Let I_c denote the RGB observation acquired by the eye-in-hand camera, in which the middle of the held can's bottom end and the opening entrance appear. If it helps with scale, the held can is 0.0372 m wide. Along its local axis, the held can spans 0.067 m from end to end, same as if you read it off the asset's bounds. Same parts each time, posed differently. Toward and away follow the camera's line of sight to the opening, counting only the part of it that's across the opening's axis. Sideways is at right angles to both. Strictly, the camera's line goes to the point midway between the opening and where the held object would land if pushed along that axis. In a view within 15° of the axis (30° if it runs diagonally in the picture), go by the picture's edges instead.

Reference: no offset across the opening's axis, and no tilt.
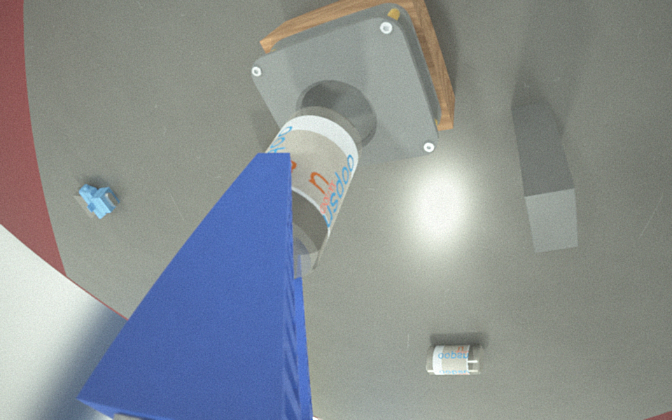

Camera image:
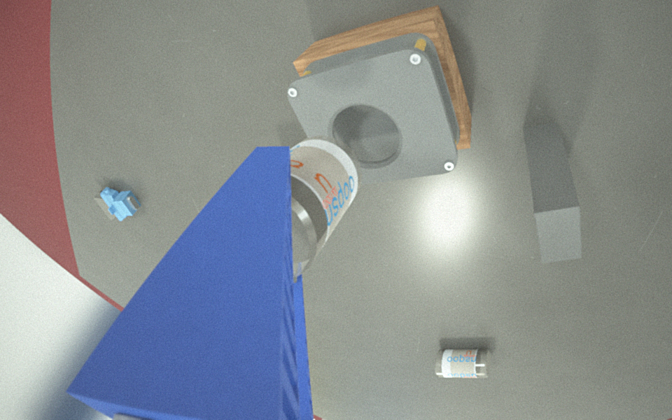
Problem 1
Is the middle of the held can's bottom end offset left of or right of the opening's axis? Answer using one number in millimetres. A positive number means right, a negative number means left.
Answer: -10.2
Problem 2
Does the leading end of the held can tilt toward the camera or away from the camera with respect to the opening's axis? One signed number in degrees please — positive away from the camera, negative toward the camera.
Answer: 18
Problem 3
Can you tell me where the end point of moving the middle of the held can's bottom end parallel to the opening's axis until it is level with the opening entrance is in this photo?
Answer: [345, 134]
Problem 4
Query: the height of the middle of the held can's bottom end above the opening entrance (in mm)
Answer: 34.1 mm

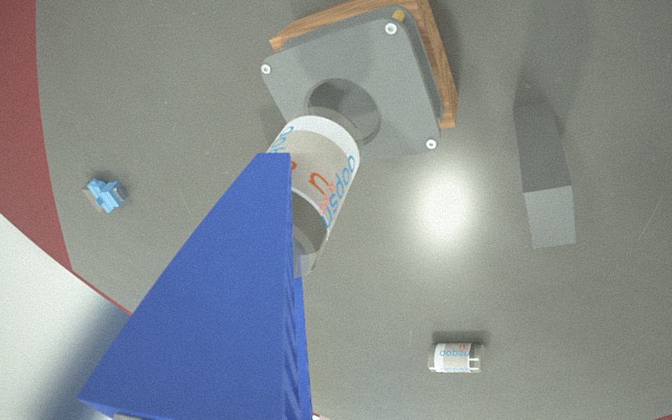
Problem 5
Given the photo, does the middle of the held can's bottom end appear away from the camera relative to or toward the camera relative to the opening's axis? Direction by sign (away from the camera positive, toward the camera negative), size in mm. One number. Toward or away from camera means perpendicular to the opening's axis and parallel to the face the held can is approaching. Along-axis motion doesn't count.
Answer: -2.4
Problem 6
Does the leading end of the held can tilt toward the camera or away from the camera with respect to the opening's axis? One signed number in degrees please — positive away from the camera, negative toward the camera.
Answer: 0
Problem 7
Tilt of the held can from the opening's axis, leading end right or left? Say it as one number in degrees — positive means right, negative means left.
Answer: 0
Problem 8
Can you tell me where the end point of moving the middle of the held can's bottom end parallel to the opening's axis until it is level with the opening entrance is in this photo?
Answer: [342, 111]
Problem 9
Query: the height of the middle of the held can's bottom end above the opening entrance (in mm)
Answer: 26.5 mm

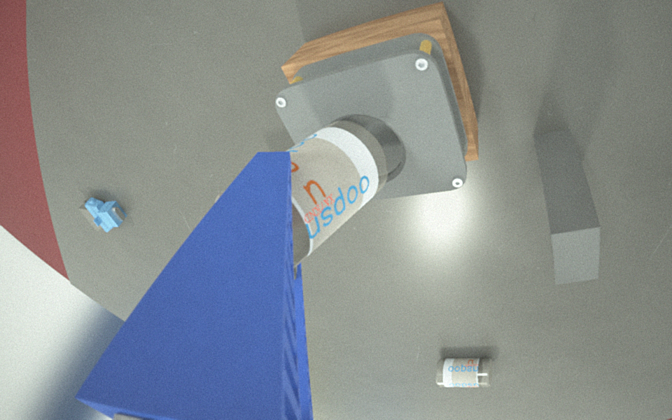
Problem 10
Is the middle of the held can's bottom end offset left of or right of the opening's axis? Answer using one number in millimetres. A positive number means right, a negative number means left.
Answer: -2.5
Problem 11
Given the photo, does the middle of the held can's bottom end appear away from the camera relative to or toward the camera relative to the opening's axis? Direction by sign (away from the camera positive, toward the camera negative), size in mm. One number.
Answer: -5.5
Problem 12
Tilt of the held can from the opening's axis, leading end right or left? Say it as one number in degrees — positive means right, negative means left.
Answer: 21
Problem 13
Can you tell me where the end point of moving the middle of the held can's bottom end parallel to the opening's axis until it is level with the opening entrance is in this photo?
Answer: [361, 141]
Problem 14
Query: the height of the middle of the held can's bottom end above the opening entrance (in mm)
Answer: 12.5 mm

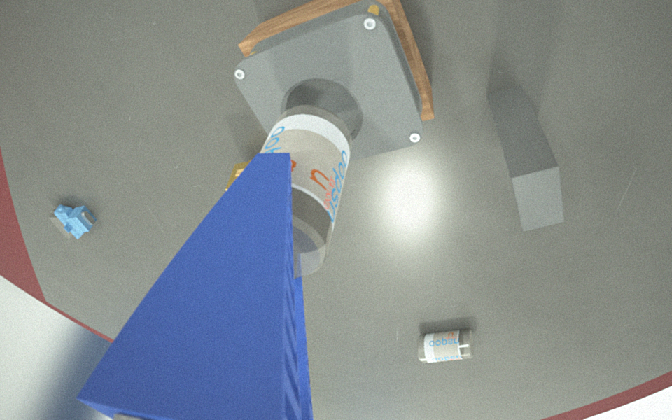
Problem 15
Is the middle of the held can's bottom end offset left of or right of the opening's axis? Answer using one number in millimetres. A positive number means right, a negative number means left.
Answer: 0.0
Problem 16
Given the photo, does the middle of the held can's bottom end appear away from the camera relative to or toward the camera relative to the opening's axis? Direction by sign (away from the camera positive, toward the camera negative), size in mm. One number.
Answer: 0.0
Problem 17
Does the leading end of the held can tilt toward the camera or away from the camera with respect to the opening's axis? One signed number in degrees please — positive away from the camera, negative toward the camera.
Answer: 0
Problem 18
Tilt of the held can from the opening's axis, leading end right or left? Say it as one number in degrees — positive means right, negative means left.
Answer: 0
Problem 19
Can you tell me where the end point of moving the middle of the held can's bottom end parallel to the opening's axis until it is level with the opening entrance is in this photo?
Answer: [320, 115]
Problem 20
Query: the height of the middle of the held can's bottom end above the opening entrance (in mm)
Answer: 19.2 mm

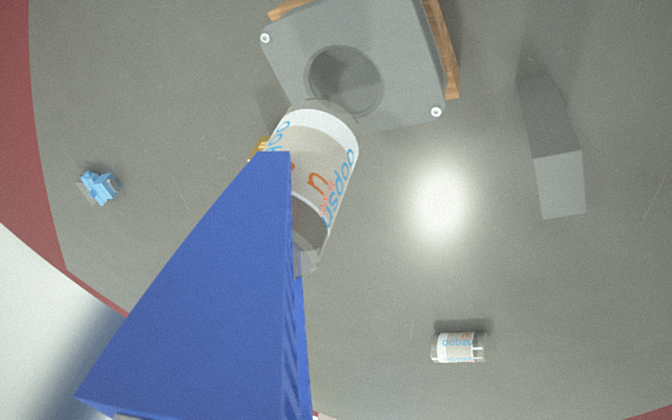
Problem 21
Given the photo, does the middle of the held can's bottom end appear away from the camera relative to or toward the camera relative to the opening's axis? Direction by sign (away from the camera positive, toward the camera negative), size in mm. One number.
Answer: 7.4
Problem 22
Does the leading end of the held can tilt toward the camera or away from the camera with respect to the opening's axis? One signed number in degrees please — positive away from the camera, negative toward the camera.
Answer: -6
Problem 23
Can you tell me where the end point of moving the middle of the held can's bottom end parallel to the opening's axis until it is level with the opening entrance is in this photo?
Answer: [342, 97]
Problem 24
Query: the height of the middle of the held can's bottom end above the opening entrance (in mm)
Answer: 31.0 mm

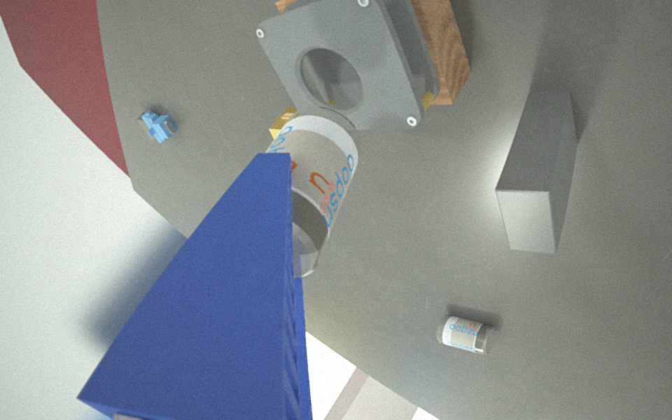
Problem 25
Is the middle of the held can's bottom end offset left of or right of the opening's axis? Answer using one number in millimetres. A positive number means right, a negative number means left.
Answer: 17.8
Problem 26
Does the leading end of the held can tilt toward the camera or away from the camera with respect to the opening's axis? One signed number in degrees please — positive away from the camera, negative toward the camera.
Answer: 16
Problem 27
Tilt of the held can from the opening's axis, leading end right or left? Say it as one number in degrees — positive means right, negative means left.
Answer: -7
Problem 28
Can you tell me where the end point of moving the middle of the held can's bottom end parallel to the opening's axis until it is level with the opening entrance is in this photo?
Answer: [357, 100]
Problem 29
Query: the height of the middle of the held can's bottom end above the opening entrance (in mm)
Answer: 32.5 mm
